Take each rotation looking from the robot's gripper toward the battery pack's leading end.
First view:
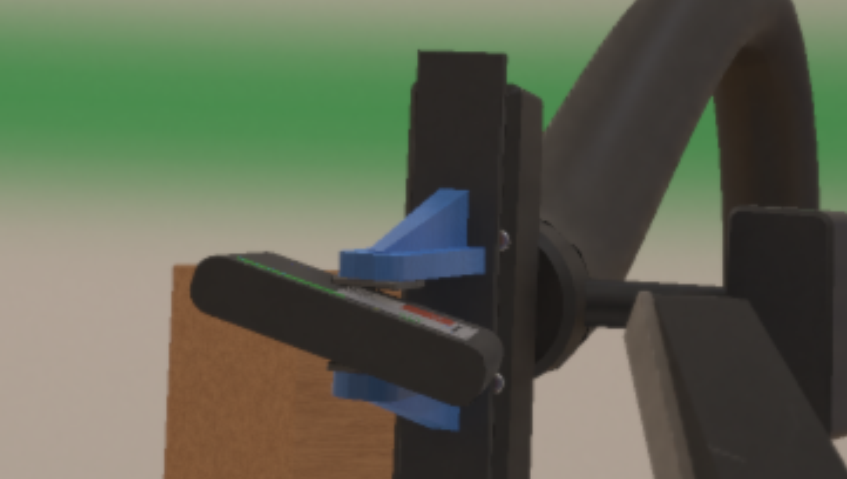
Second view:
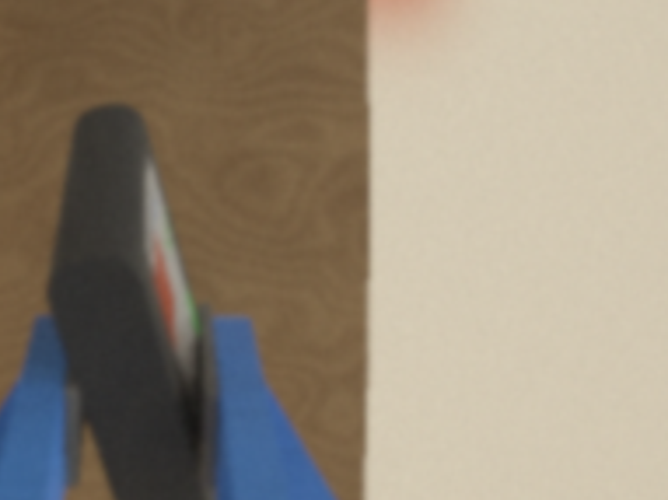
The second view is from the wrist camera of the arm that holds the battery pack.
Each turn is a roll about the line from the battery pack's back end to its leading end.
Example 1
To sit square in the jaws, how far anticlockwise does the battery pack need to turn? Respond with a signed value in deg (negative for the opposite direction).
-15
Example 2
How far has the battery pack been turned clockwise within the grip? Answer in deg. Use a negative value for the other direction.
-15
